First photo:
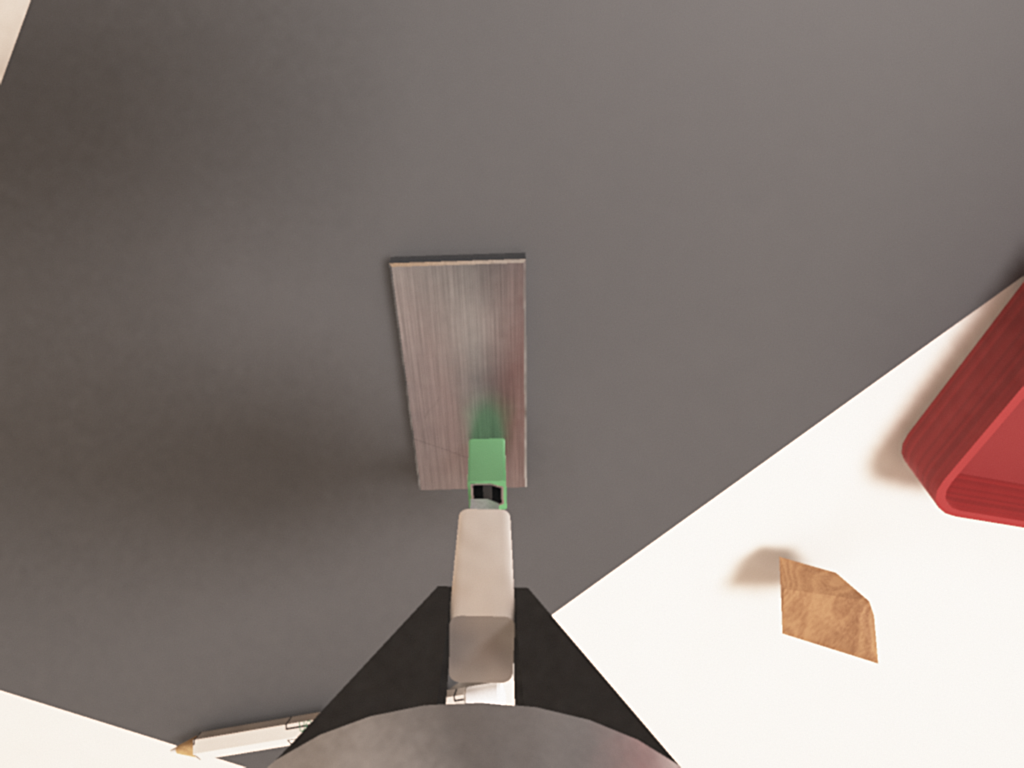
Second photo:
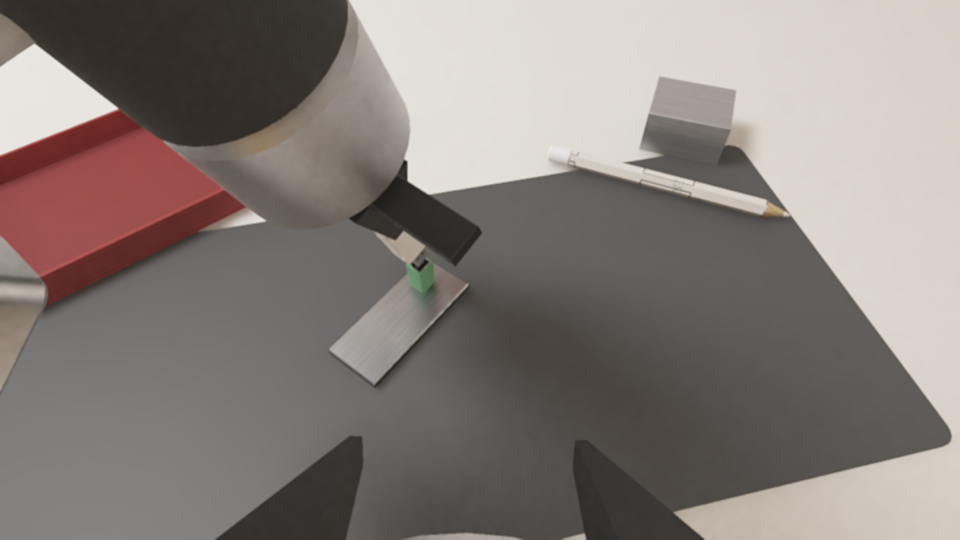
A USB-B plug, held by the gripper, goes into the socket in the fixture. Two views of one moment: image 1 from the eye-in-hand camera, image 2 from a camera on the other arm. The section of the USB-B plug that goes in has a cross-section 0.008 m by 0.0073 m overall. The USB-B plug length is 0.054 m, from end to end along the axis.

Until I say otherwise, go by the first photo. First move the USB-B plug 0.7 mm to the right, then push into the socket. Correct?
No. Swing the USB-B plug's tail end 19 deg away from the viewer, pivoting on its tip. Twist it 3 deg anticlockwise, as seen from its tail end. Then make that move, and guide it straight in.
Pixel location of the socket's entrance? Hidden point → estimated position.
(487, 495)
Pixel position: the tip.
(484, 512)
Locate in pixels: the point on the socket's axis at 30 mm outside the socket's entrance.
(487, 589)
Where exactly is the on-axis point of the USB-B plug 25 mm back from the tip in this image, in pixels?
(483, 565)
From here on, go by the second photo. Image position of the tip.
(418, 256)
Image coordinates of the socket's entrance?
(419, 263)
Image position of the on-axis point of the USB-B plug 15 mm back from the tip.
(408, 245)
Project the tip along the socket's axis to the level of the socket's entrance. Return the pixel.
(419, 264)
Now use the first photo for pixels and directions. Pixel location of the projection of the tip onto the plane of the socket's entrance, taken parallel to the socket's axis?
(484, 494)
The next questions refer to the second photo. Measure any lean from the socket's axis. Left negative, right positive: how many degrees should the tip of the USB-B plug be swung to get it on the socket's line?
-15°
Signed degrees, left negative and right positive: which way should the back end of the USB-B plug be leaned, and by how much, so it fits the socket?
+15°
